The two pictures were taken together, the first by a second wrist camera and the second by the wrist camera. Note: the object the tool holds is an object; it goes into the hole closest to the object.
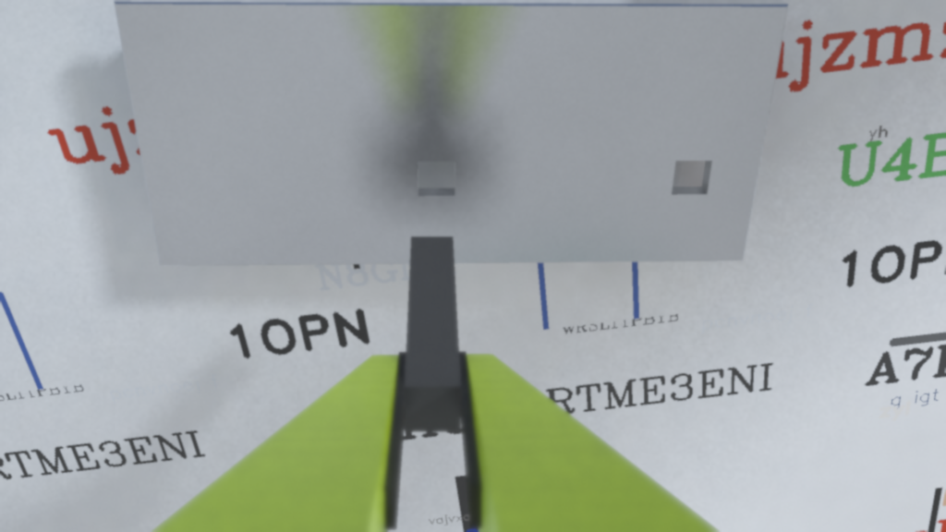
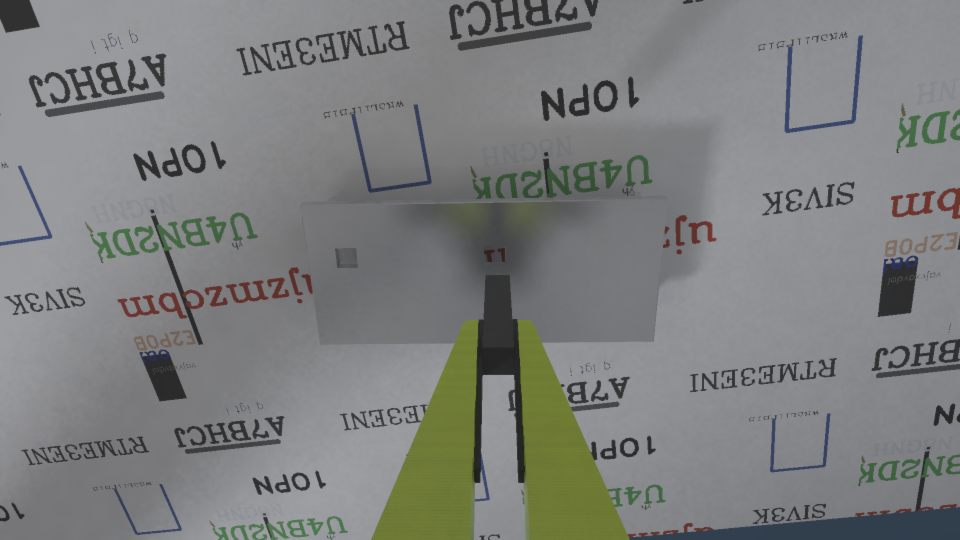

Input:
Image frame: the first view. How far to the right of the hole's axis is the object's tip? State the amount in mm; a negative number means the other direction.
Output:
-1.0

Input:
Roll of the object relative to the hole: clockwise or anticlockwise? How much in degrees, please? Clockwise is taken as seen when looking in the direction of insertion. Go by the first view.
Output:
0°

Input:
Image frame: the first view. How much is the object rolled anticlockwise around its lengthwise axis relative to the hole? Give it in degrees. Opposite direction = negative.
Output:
0

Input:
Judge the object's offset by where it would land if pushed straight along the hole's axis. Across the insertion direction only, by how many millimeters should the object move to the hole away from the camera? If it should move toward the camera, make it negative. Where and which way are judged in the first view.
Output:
-1.6 mm

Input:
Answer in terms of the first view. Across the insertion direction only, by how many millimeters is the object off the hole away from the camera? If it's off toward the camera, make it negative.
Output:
+1.6 mm
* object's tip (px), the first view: (432, 255)
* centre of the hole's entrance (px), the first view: (436, 178)
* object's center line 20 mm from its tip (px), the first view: (432, 312)
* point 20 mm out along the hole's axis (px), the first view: (437, 219)
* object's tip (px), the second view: (497, 286)
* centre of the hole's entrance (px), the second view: (494, 256)
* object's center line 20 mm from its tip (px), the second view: (497, 314)
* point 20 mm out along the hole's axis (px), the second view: (494, 276)
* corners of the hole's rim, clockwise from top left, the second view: (483, 246), (505, 245), (505, 265), (484, 266)
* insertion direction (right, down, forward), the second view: [0.03, -0.37, 0.93]
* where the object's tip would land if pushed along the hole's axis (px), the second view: (497, 251)
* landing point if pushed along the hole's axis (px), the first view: (431, 186)
